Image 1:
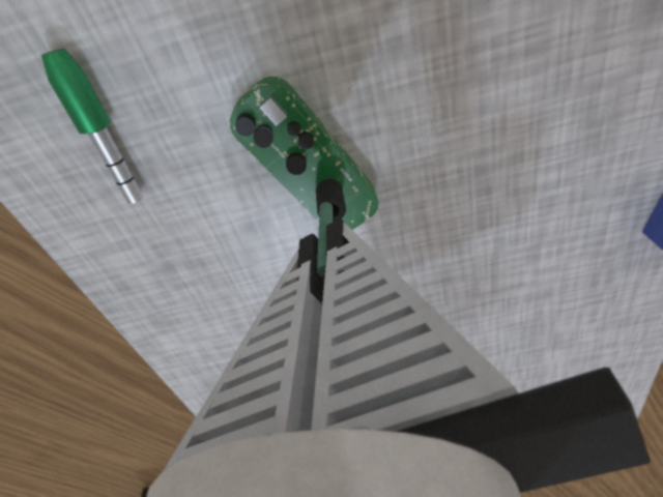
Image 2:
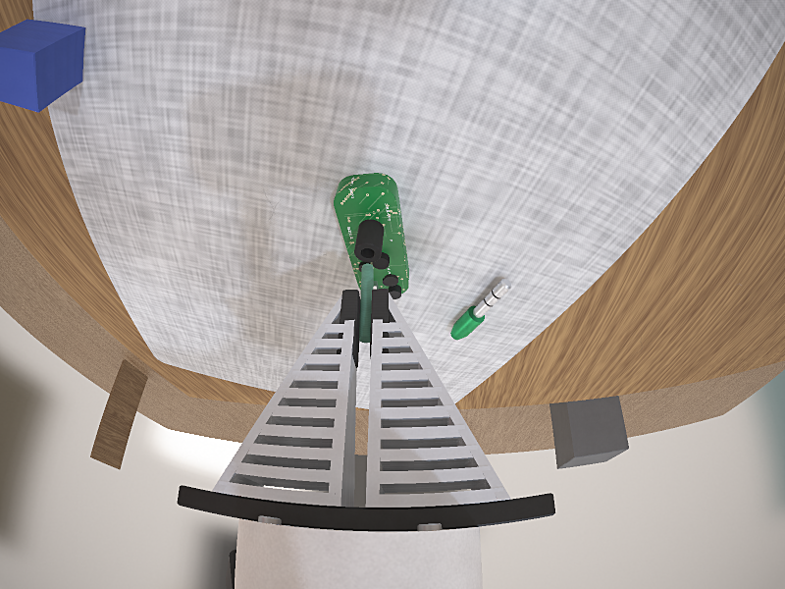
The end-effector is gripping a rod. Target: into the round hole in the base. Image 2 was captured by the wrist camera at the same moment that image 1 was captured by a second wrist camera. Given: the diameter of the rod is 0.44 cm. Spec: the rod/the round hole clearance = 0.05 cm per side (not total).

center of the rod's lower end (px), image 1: [325, 207]
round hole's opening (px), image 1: [331, 211]
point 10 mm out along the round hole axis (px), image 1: [333, 227]
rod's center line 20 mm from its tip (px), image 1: [325, 245]
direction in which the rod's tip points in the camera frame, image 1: [0.00, -0.64, 0.76]
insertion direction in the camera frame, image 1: [-0.07, -0.61, 0.79]
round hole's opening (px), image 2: [367, 253]
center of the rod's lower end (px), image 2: [367, 267]
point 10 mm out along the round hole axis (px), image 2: [364, 273]
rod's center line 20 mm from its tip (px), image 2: [366, 310]
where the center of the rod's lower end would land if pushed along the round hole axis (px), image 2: [368, 261]
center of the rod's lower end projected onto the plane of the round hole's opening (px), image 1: [325, 202]
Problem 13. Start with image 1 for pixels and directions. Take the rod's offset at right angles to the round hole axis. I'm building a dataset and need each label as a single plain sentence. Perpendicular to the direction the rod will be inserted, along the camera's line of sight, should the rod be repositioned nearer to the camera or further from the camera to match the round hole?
It should be repositioned further from the camera.
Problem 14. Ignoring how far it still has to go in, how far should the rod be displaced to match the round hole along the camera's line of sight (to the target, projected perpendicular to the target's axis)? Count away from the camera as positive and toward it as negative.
+3.7 mm
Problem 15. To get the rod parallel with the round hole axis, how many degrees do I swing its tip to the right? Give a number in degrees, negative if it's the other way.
-4
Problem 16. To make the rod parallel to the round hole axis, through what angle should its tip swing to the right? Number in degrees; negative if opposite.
-4
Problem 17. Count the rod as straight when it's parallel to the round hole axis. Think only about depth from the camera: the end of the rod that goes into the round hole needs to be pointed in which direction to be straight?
Away from the camera
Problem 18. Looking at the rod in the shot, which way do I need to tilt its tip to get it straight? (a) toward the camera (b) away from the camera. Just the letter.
b
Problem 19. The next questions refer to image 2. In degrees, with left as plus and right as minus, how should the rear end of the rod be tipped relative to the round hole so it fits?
+4°
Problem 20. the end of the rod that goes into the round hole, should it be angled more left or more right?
right
